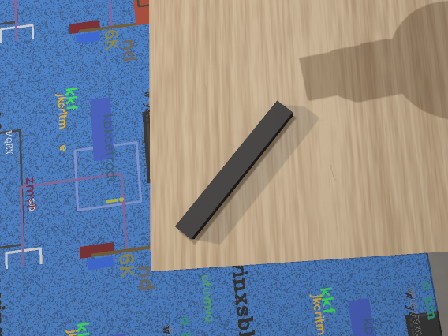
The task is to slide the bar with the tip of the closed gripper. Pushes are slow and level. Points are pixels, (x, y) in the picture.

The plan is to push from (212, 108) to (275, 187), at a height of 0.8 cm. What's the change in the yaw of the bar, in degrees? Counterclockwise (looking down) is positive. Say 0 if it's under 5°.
-46
